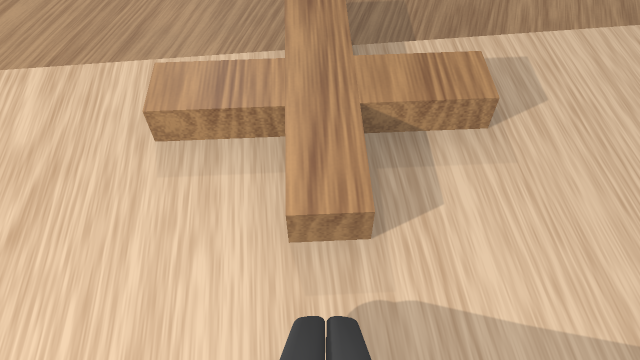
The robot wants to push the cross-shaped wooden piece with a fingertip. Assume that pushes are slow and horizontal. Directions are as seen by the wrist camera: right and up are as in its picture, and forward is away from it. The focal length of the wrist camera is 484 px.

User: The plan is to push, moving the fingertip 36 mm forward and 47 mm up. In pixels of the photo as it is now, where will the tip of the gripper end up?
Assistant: (322, 107)

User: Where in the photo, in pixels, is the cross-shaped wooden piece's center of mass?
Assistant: (320, 95)

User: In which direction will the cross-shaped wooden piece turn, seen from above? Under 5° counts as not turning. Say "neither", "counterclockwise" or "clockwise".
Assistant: neither

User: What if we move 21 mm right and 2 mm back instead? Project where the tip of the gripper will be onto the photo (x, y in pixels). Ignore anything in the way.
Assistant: (440, 335)

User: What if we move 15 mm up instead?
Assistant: (325, 251)
